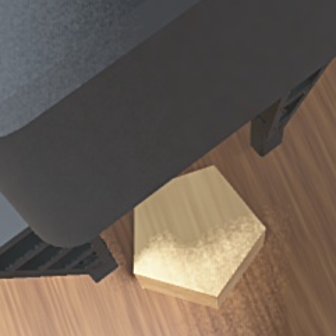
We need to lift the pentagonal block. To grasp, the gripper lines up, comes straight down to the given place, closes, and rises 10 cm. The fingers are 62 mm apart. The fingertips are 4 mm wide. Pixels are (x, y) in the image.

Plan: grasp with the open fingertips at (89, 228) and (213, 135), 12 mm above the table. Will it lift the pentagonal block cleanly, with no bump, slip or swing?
No
